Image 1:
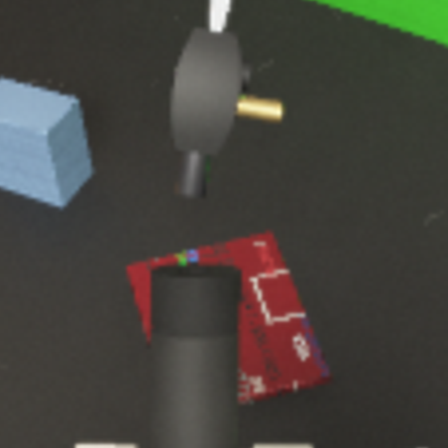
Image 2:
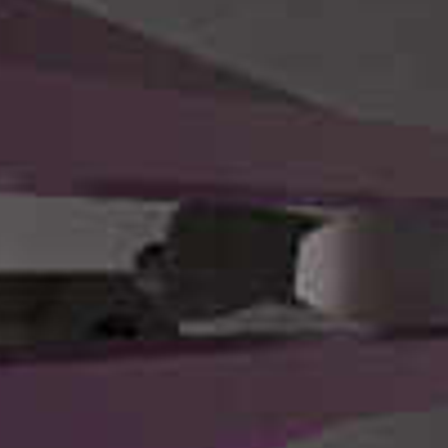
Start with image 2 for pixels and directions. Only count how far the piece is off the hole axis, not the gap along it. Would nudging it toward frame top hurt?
Yes
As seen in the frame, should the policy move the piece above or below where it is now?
Below
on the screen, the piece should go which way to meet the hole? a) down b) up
a
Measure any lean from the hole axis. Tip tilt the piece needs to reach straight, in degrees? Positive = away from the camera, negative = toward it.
+9°
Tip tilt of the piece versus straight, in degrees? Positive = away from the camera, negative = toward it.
-9°
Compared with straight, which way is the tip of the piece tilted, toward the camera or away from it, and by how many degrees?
Toward the camera, 9°
